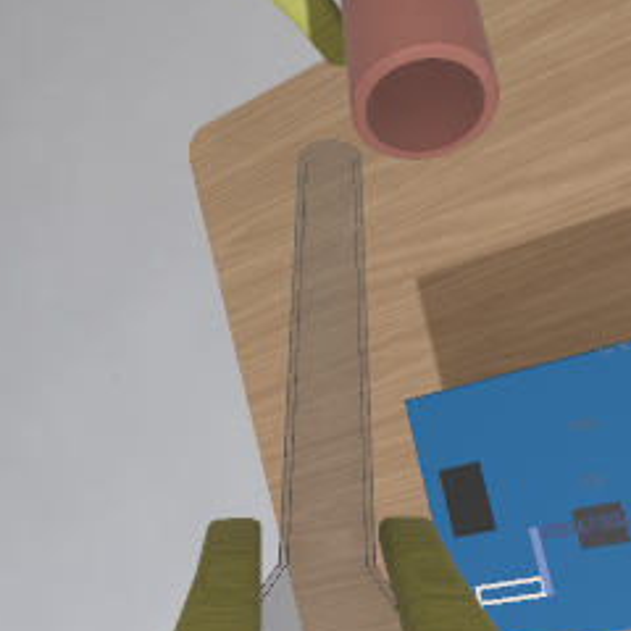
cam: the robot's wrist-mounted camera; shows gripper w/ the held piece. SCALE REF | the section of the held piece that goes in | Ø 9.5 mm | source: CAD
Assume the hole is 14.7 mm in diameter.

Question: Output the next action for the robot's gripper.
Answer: Tilt the held piece's tail end 4.4° right and 10.8° to the near side, pivoting on its tip. Shift the held piece 12 mm right. Then slide it straight in.

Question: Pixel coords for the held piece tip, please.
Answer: (329, 158)

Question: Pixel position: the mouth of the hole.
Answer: (424, 107)

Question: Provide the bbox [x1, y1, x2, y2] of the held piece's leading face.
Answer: [298, 139, 361, 176]

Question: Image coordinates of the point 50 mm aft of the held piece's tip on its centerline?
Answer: (326, 582)

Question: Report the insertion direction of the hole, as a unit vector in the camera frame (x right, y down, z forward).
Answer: [-0.01, -0.80, 0.60]

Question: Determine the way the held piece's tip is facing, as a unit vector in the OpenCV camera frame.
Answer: [0.04, -0.90, 0.44]

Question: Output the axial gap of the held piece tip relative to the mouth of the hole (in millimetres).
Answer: 6 mm

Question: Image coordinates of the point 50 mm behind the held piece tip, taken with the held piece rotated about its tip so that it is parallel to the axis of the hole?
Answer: (356, 553)

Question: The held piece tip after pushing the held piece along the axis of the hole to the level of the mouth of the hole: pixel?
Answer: (327, 124)

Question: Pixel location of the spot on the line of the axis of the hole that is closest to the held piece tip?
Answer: (430, 141)
